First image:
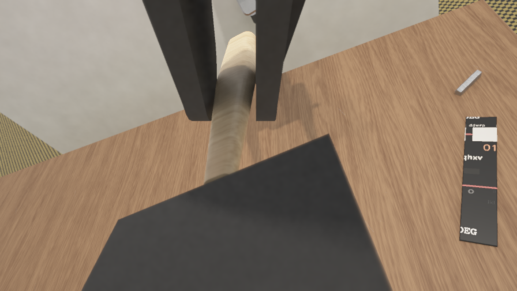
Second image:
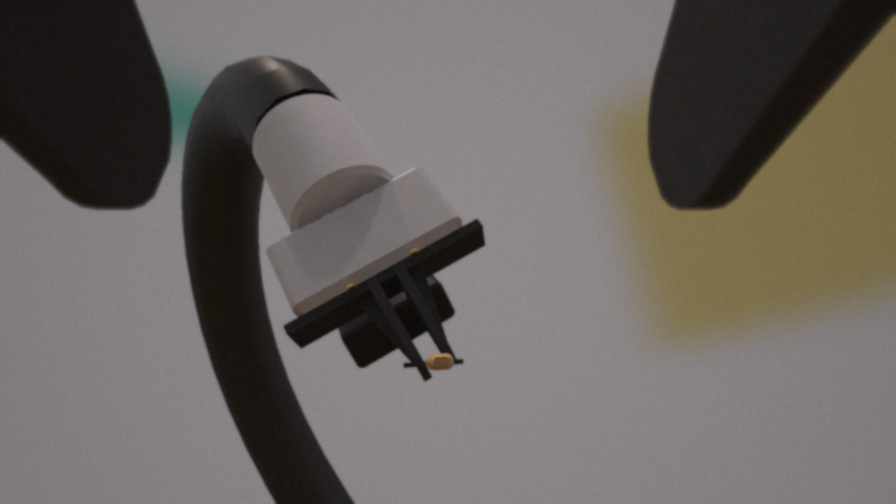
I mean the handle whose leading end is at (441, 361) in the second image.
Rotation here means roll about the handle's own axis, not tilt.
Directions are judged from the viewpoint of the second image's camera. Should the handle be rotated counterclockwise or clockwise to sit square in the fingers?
Counterclockwise

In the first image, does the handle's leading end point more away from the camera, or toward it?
Away
